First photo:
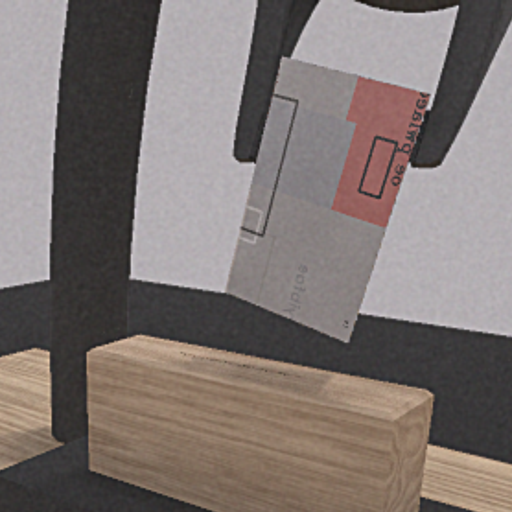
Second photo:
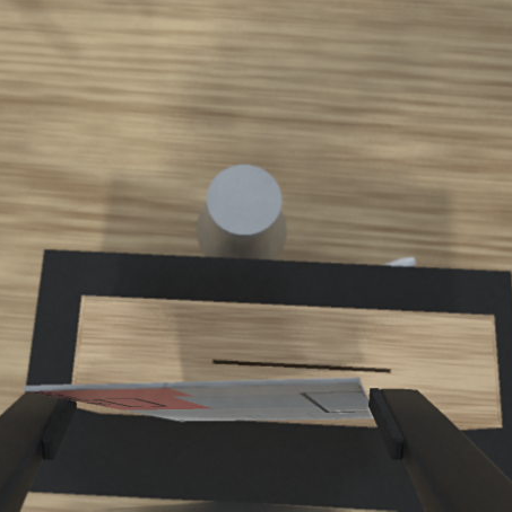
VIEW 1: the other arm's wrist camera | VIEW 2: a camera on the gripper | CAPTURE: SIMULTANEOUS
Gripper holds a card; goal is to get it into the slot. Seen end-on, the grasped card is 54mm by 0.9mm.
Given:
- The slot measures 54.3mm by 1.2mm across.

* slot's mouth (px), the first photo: (237, 364)
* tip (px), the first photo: (284, 316)
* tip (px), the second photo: (274, 418)
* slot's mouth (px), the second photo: (301, 366)
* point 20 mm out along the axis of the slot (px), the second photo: (310, 358)
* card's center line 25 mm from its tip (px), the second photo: (256, 411)
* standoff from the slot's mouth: 17 mm
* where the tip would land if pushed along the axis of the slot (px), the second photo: (269, 420)
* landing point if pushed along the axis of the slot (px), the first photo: (281, 359)
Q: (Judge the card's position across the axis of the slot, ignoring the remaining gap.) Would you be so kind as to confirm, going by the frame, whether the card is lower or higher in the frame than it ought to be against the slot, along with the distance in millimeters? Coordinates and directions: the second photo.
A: Lower, 16 mm
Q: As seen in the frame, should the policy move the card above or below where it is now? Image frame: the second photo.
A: Above
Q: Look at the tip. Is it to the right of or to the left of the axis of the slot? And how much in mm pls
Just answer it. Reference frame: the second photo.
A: 10 mm left
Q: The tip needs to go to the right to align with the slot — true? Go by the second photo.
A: yes
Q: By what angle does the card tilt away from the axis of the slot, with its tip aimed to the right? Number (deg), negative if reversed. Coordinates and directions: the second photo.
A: 14
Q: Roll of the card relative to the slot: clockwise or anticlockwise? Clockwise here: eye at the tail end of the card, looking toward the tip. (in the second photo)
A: anticlockwise
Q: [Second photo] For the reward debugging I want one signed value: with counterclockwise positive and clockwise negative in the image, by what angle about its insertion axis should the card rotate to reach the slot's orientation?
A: -3°
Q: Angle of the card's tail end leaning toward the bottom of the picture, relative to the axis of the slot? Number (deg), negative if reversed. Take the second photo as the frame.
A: -1
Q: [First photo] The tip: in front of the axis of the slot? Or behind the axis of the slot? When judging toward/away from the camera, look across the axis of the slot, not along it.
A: behind
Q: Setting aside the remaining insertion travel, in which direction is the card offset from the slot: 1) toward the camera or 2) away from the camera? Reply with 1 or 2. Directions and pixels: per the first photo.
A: 2
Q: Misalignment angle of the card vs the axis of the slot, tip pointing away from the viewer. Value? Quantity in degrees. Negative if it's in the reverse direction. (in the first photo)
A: 8
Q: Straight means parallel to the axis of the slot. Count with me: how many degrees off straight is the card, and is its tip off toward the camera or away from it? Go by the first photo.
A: 8 degrees, away from the camera.
